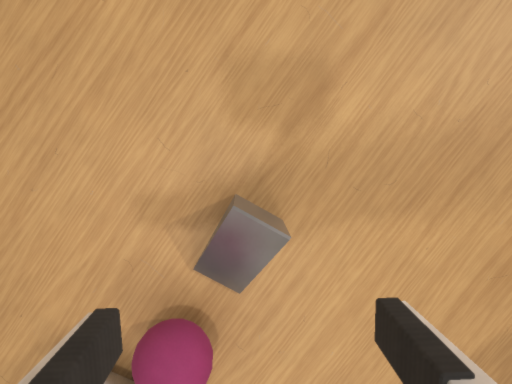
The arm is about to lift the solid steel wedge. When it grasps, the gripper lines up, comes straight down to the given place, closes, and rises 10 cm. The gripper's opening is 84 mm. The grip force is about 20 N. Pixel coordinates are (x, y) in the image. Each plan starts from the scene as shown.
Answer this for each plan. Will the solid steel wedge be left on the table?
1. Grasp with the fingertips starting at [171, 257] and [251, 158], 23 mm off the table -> Yes
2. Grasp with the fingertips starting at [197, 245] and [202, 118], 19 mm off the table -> Yes
